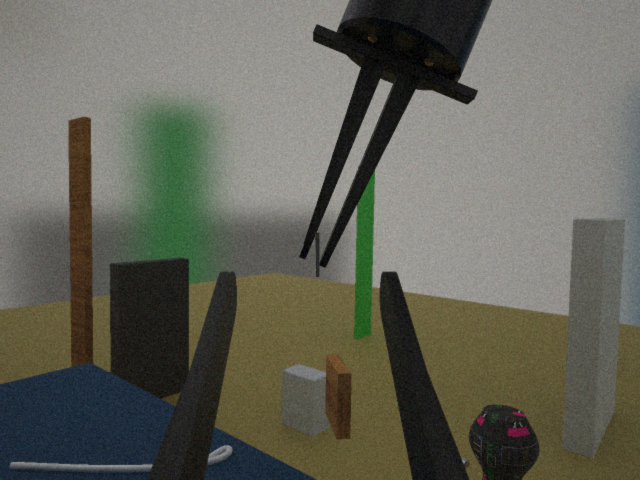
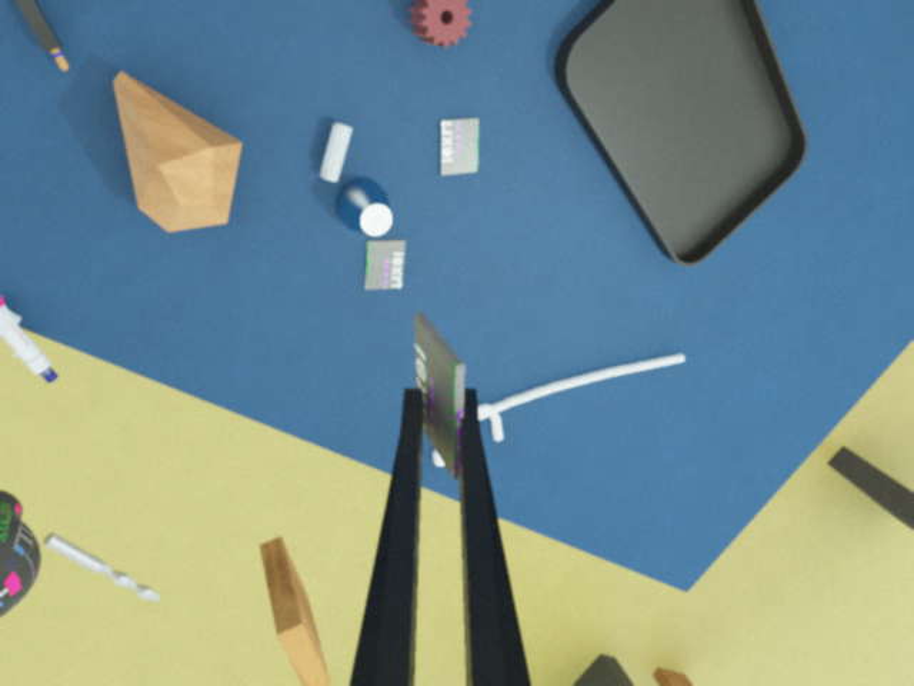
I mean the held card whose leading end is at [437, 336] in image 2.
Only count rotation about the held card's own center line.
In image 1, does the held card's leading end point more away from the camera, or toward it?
Toward
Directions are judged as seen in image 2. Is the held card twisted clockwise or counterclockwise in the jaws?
Counterclockwise
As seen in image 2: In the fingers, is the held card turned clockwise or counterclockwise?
Counterclockwise
